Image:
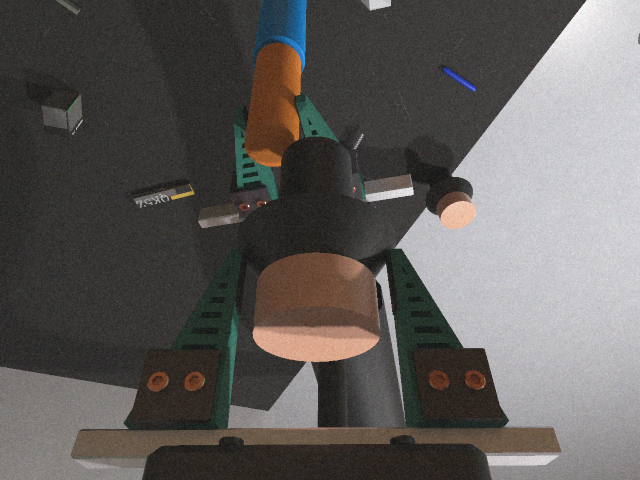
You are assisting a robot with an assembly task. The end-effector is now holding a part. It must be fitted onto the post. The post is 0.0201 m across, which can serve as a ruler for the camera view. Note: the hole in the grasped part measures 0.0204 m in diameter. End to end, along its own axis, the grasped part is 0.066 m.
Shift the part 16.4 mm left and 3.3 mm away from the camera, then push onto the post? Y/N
Yes. It's already straight, so go ahead.

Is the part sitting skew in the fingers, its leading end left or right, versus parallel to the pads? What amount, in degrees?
0.0 deg

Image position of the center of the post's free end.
[271, 150]

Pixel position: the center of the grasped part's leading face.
[316, 163]

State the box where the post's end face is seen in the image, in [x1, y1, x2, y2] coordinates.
[249, 133, 292, 166]

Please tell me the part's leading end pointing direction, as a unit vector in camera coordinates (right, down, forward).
[-0.01, -0.80, 0.61]

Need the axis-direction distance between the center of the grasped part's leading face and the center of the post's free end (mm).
9.1 mm

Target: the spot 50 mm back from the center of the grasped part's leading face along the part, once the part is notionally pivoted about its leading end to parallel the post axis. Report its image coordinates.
[316, 284]

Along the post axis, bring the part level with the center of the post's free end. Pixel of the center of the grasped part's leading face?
[316, 146]
